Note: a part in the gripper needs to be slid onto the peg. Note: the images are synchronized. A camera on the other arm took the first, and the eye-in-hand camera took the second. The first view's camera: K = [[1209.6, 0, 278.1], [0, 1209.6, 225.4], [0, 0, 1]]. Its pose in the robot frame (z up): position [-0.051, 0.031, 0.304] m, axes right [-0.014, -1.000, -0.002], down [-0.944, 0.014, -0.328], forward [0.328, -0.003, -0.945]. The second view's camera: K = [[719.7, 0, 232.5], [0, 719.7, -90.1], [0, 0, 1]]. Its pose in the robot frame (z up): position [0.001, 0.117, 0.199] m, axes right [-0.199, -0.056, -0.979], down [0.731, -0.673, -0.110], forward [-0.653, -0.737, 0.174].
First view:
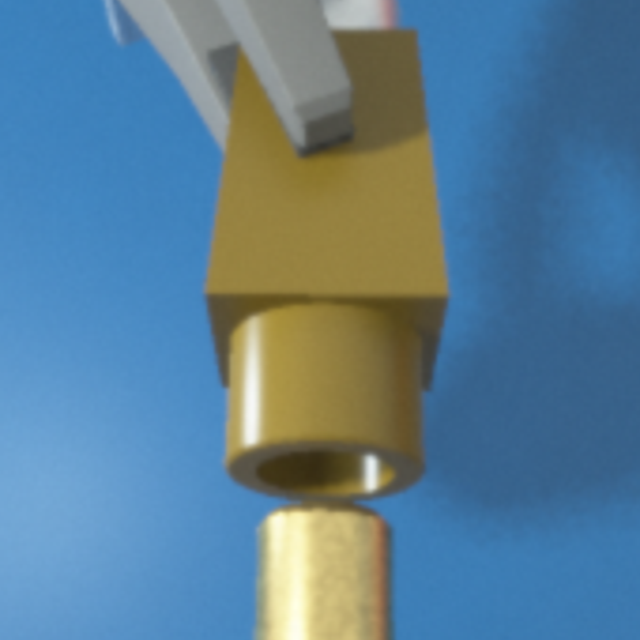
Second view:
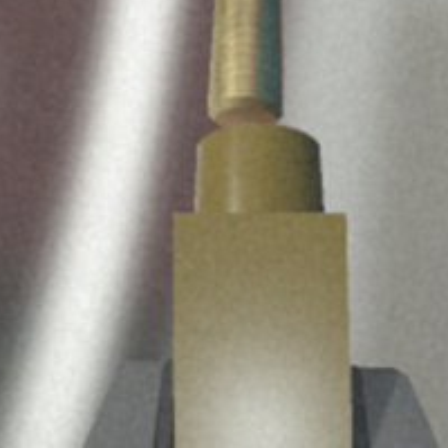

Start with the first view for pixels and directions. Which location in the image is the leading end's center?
(324,473)
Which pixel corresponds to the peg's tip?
(325,515)
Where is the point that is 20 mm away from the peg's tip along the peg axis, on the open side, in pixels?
(328,276)
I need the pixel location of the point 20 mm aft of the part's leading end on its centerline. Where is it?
(327,250)
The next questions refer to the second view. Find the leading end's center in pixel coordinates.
(258,147)
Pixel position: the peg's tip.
(245,120)
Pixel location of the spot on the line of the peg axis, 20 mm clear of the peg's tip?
(240,287)
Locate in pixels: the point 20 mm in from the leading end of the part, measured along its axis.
(261,324)
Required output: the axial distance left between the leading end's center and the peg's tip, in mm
4 mm
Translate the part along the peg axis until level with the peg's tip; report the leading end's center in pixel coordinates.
(259,120)
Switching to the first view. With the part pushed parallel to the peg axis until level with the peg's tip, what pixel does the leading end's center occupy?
(323,521)
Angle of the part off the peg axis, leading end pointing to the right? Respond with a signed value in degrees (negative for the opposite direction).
0
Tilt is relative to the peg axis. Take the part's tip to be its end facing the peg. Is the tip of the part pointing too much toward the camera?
Yes
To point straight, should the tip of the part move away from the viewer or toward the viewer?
away
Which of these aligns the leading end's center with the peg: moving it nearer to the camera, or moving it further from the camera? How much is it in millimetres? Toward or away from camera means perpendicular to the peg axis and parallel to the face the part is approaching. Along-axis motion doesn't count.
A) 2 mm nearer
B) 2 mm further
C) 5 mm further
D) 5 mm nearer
A
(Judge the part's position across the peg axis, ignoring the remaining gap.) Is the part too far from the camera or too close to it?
Too far from the camera, by 2 mm.
